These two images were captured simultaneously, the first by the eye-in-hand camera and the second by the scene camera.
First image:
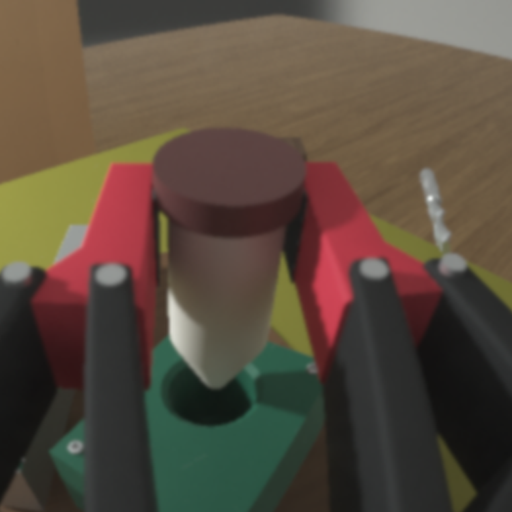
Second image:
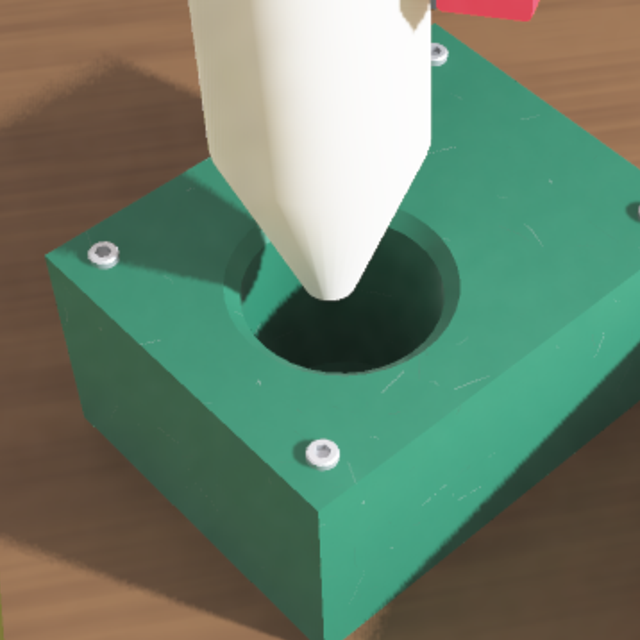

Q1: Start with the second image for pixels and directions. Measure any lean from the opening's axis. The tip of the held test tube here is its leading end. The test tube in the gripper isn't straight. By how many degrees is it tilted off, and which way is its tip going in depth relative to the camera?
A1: 6°, tip toward the camera
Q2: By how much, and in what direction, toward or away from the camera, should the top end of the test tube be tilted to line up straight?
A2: 6° toward the camera
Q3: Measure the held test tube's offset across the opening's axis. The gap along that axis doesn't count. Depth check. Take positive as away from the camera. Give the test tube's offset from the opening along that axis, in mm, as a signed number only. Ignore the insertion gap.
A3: -1.3
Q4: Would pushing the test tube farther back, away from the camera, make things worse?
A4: No
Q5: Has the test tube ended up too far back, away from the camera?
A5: No
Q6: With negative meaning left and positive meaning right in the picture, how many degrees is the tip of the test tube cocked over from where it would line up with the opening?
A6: 2°
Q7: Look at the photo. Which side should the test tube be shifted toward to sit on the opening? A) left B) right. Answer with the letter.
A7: B
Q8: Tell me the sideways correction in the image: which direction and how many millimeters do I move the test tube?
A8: Right, 1.6 mm
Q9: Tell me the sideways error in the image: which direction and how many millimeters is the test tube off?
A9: Left, 1.6 mm
